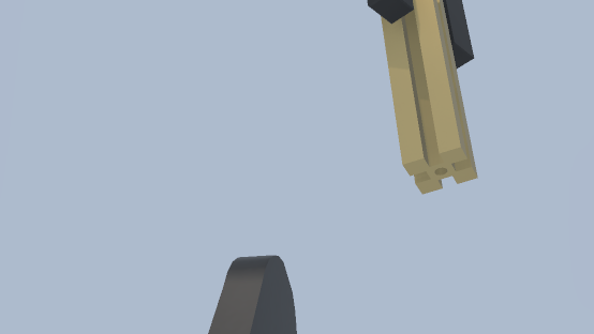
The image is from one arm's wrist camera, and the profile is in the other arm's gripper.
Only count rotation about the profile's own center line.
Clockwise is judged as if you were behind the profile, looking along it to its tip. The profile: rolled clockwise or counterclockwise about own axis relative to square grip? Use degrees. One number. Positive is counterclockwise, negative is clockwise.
20
